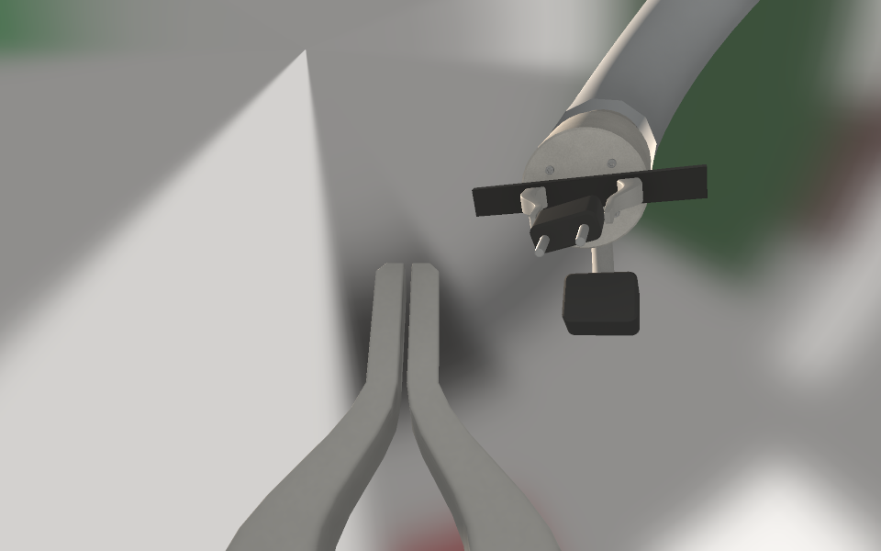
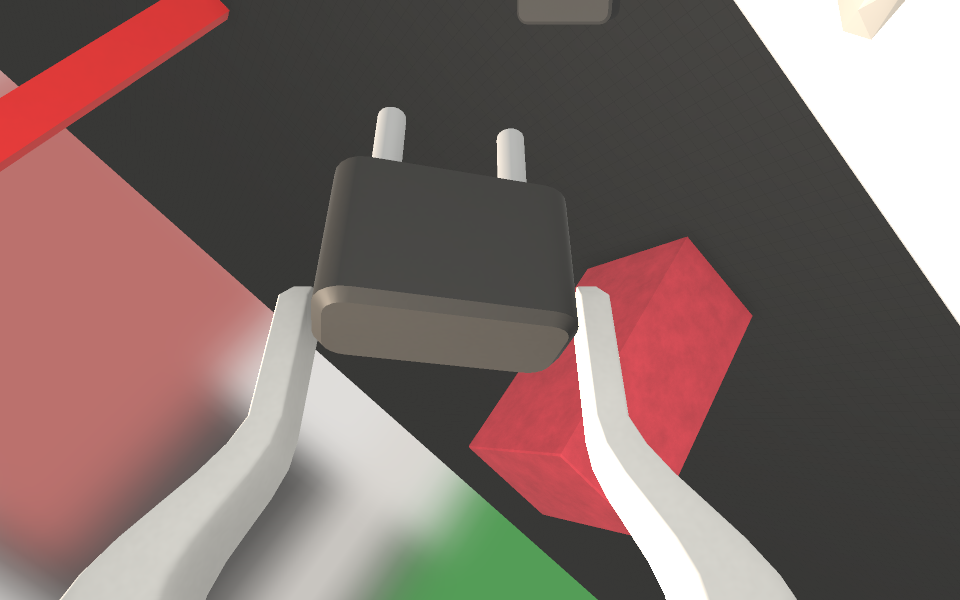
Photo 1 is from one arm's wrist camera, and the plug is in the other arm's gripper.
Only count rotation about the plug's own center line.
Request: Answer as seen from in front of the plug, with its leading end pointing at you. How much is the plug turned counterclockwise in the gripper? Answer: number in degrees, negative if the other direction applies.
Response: 13
